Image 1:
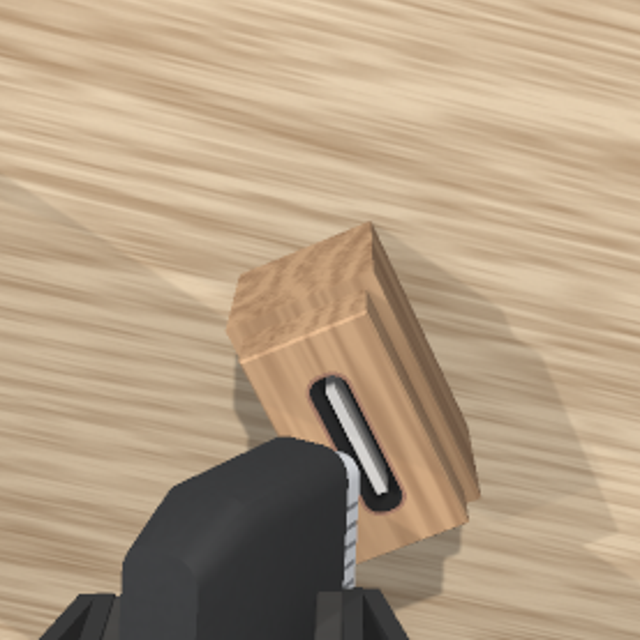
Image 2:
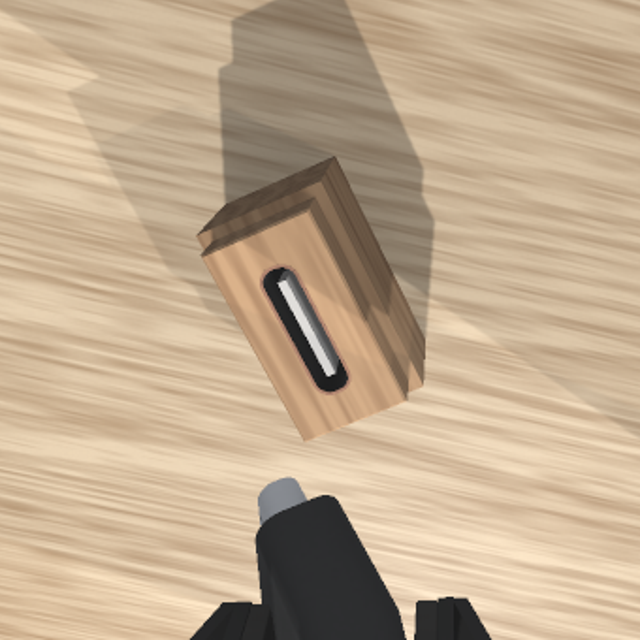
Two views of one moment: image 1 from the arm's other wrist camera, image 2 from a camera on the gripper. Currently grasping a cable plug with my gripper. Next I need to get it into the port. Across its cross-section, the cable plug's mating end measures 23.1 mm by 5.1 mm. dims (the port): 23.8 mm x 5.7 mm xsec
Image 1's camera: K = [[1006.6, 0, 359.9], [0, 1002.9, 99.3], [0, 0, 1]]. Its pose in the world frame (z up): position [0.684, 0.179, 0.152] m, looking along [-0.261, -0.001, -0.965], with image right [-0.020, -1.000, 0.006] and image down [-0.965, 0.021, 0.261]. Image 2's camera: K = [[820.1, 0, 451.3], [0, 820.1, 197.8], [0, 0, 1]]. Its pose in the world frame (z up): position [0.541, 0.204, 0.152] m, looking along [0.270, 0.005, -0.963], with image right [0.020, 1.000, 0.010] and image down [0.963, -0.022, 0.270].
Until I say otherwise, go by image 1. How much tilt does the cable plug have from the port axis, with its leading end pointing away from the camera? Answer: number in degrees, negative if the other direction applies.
16
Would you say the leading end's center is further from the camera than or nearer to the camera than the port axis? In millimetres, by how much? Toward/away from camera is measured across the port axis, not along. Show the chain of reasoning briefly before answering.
Image 1: leading end at [334, 562], port at [356, 445]
Image 2: leading end at [281, 541], port at [306, 331]
Let g be the gap along the axis, d the offset away from image 1's camera, and s the offset to the right in image 1
s ≈ -2.5 mm
In image 1 it looks 11.5 mm out along the axis: 0.56 g + 0.83 d + 0.01 s = 11.5
In image 2 it looks 25.4 mm out along the axis: 0.45 g - 0.84 d + 0.32 s = 25.4
Solving: g = 37.2 mm, d = -11.2 mm
=> 11.2 mm nearer
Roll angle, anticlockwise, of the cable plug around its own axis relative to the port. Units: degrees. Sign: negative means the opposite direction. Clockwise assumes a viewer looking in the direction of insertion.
-23
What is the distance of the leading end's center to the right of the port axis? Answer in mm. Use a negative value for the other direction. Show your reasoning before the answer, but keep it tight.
Leading end at [334, 562], port at [356, 445]
Gap along the axis ≈ 37.3 mm
Pushed straight in, it lands at [339, 373]
Its miss has a component of 17.7 px to the left
Scale that way ≈ 7.09 px/mm
Offset = 17.7 / 7.09 = 2.5 mm
=> -2.5
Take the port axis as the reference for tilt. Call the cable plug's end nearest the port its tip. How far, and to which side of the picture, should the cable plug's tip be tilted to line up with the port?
30° to the left
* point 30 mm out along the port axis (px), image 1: [357, 601]
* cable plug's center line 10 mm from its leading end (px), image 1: [280, 601]
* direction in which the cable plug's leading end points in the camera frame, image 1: [0.49, 0.02, 0.87]
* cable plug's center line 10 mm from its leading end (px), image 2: [312, 607]
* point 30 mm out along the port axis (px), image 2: [269, 429]
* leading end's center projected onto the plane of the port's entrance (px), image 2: [323, 393]
